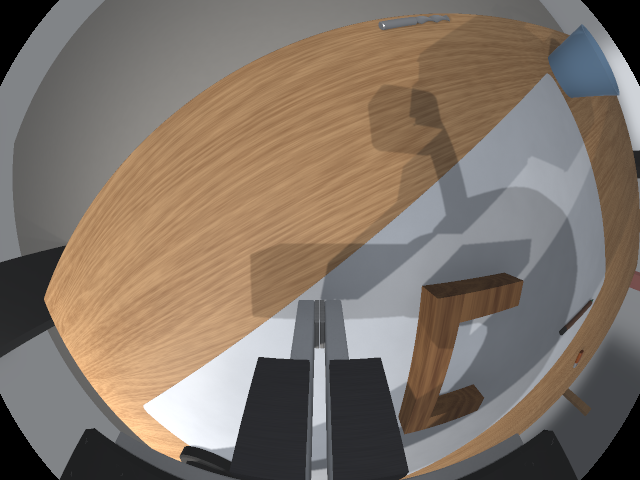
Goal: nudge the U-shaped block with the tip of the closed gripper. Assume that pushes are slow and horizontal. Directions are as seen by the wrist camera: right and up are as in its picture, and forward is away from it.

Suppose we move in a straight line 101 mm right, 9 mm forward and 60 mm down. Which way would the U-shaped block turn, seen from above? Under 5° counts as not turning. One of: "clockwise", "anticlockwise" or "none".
none
